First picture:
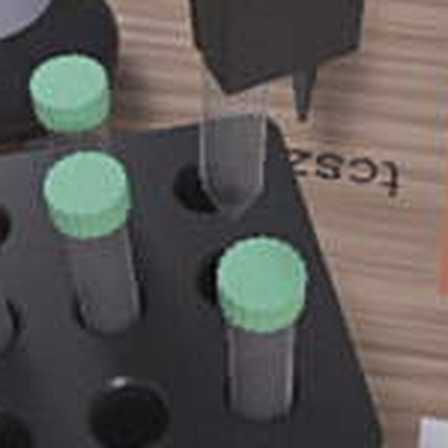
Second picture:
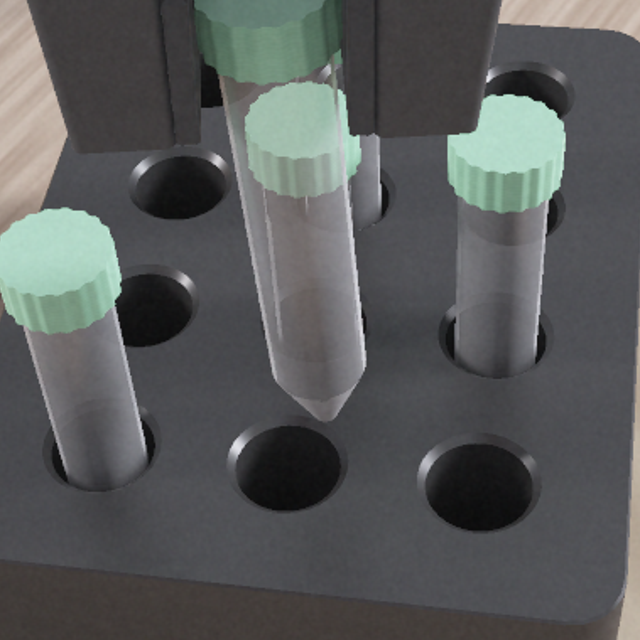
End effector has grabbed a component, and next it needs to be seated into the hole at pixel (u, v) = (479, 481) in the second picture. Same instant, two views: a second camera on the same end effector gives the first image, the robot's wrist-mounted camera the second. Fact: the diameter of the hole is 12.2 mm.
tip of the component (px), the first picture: (231, 214)
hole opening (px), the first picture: (208, 185)
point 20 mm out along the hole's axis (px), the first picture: (203, 113)
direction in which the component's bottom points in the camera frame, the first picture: [-0.04, 0.61, 0.79]
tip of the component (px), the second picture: (325, 412)
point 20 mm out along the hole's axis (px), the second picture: (484, 369)
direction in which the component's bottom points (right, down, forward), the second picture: [0.10, 0.61, 0.78]
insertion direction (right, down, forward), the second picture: [0.06, 0.63, 0.77]
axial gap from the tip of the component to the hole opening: 11.7 mm
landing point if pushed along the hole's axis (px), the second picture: (330, 475)
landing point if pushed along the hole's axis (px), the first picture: (232, 254)
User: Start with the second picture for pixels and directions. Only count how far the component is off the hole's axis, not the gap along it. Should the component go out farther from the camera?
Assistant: No
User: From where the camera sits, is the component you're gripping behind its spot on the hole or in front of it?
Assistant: Behind
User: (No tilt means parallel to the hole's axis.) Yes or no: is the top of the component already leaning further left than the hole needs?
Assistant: yes
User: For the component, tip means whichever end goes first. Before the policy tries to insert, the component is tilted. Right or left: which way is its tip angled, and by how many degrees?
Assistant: Right, 2 degrees
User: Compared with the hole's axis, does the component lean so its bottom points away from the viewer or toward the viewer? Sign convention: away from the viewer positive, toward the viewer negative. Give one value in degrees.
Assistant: 1
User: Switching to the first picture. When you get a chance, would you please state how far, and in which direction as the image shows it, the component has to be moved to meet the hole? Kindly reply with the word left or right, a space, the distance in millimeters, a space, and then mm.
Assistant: left 4.0 mm
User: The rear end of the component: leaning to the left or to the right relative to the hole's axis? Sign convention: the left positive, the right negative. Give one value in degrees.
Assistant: -2
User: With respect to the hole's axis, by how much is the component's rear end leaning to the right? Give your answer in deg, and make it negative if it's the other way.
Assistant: 2
